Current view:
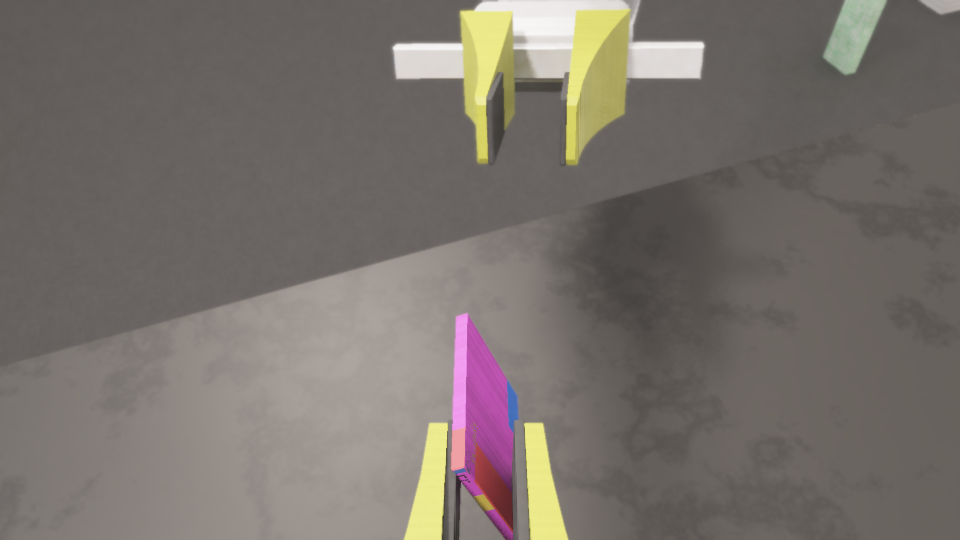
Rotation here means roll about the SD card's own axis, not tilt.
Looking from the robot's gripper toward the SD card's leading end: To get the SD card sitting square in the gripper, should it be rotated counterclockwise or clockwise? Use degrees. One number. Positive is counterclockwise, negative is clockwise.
-23
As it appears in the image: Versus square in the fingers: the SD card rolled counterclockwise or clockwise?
Counterclockwise
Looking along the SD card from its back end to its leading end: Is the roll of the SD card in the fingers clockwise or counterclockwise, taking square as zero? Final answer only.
Counterclockwise
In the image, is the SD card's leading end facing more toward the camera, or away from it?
Away
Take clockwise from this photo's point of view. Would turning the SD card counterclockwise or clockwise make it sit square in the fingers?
Clockwise
